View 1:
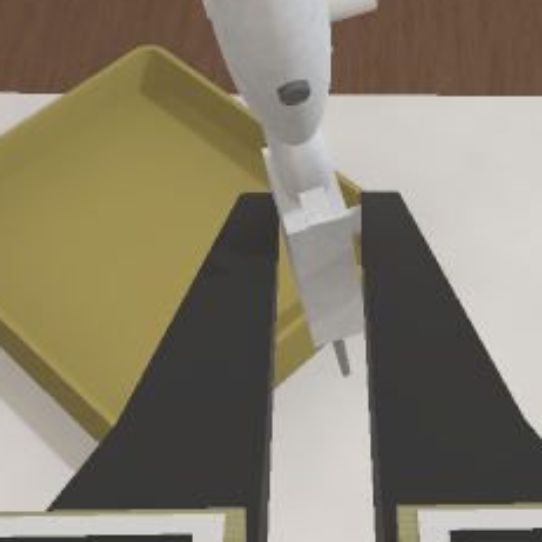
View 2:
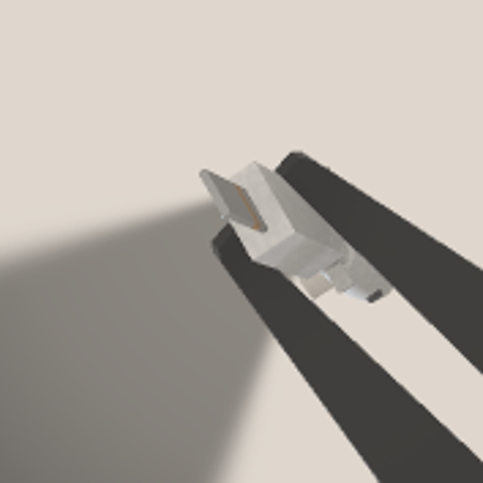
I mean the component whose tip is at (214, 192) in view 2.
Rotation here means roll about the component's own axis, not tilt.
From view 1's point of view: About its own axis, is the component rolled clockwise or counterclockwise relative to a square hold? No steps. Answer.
Counterclockwise
